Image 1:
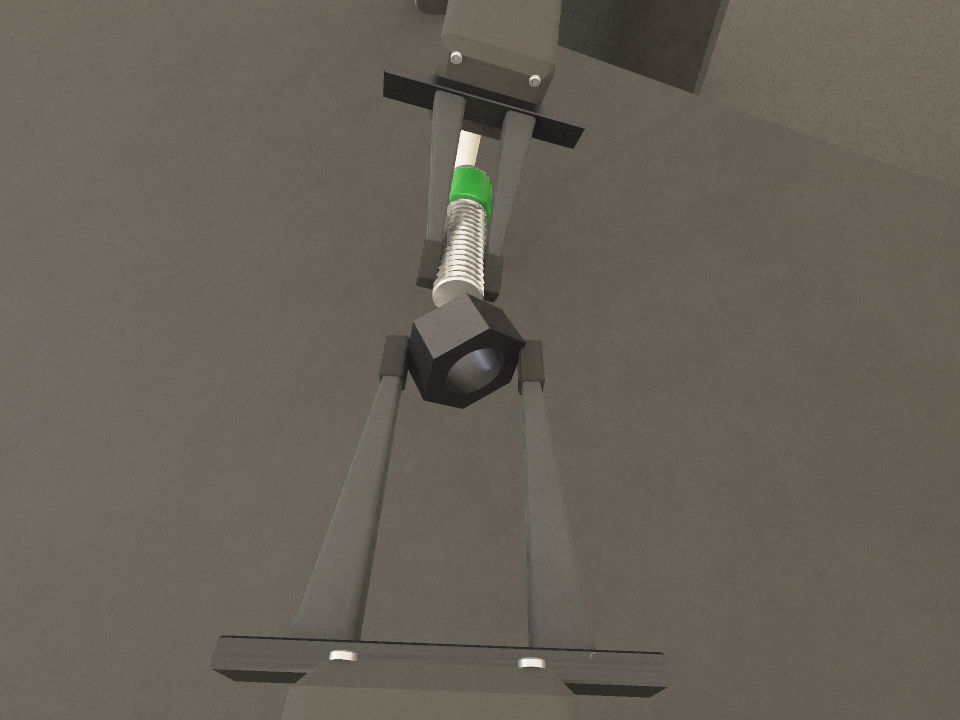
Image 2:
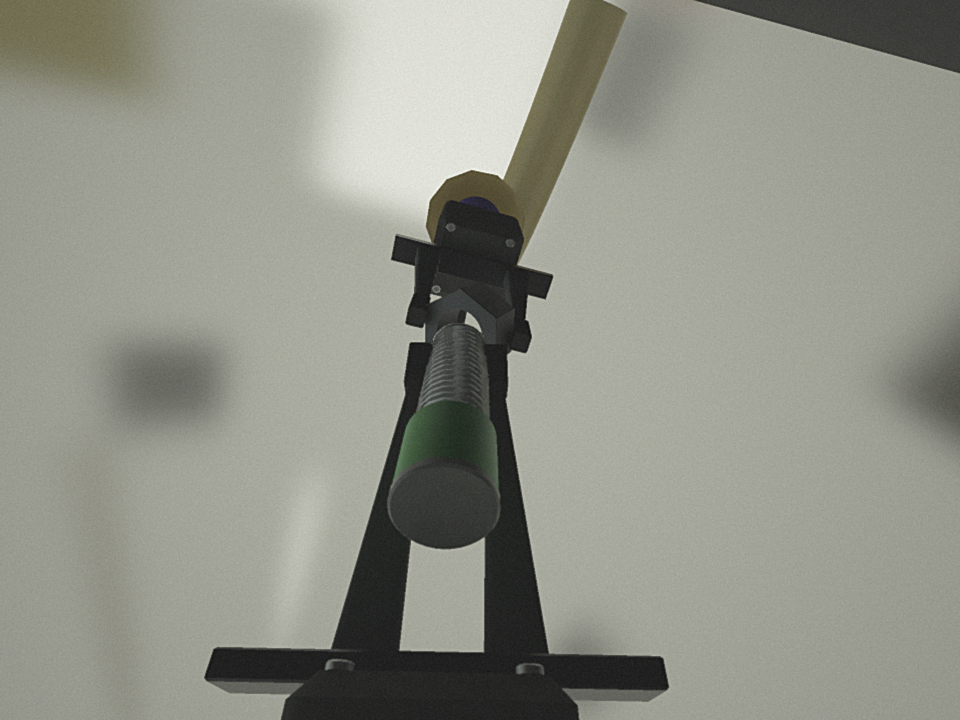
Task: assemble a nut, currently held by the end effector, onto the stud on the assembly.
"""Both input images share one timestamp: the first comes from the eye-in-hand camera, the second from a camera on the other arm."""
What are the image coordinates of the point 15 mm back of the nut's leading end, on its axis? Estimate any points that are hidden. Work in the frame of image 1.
[472, 367]

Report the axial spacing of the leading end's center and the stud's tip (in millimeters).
24.7 mm

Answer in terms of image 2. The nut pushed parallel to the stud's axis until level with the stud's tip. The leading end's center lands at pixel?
[456, 362]

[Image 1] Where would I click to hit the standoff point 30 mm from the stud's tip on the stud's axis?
[452, 358]

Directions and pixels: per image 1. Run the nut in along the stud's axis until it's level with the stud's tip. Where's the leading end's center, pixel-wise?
[458, 287]

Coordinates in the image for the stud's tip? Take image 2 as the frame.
[459, 347]

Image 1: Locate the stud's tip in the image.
[457, 298]

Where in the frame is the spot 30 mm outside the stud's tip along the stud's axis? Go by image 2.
[462, 316]

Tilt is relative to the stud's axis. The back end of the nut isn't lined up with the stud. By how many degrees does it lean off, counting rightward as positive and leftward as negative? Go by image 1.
+27°

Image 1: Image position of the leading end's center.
[453, 335]

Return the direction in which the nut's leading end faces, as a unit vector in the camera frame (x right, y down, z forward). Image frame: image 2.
[-0.45, 0.30, -0.84]

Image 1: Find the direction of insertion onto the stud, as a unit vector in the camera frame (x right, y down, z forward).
[0.03, -0.75, 0.66]

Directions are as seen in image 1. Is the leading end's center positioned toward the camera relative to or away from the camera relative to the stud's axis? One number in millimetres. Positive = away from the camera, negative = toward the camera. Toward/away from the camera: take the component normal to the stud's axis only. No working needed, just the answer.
-5.6

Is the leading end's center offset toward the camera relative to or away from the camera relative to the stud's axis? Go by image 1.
Toward

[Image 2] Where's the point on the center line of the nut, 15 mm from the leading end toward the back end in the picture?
[476, 324]

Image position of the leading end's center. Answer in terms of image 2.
[459, 334]

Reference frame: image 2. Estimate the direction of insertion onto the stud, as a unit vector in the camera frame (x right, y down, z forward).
[0.00, 0.44, -0.90]

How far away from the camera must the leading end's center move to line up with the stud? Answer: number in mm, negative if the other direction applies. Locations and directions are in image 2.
-5.6

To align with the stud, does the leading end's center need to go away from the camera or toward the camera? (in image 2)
Toward

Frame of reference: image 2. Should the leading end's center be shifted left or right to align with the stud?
Right
